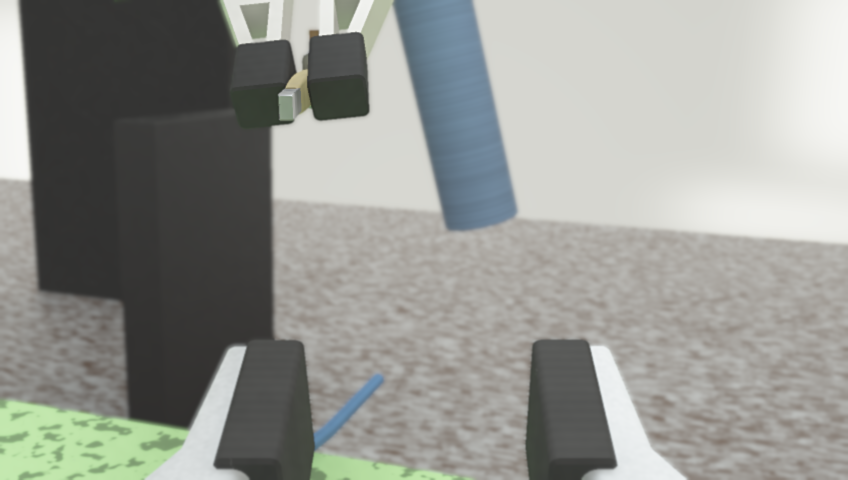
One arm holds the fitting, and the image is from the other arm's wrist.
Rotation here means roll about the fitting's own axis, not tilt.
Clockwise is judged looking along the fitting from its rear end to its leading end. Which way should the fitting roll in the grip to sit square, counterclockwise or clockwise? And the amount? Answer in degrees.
6° clockwise
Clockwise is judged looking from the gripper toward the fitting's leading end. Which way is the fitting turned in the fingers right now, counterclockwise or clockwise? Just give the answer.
counterclockwise
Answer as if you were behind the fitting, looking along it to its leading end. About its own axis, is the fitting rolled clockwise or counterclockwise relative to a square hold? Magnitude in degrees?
6° counterclockwise
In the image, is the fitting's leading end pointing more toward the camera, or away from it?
toward
